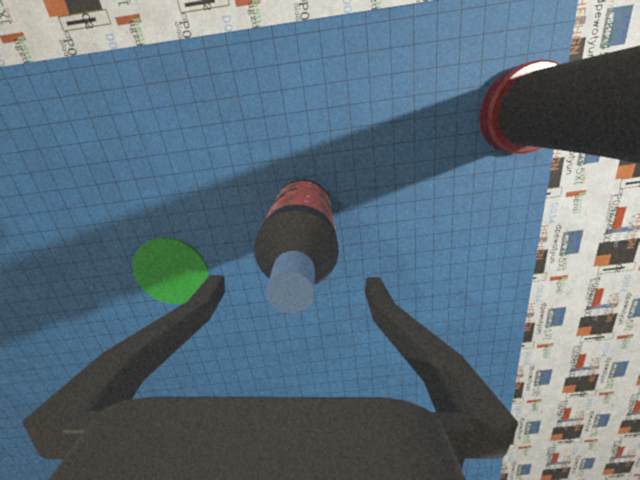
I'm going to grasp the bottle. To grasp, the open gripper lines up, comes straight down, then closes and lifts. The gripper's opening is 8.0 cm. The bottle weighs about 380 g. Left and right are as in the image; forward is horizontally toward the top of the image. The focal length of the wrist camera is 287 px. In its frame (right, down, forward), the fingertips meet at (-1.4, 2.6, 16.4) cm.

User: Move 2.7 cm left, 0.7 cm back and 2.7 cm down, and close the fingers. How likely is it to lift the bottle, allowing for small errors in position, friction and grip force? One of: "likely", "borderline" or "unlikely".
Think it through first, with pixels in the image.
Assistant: Open fingertips: (197, 273) and (318, 274)
Their height above the table: 17.4 cm
Way in: clear.
The fingers overlap it by 2.4 cm from their tips.
Width at the pads: 3.1 cm
Once gripped, the pads press on it head-on.
Weight: about 380 g
Center of mass: (300, 227), 0.1 cm horizontally from the middle of where it's gripped
The pads can hold that.
Answer: likely

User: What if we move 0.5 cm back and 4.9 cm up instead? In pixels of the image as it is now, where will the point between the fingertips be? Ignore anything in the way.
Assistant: (288, 356)

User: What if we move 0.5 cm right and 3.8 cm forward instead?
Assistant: (302, 221)
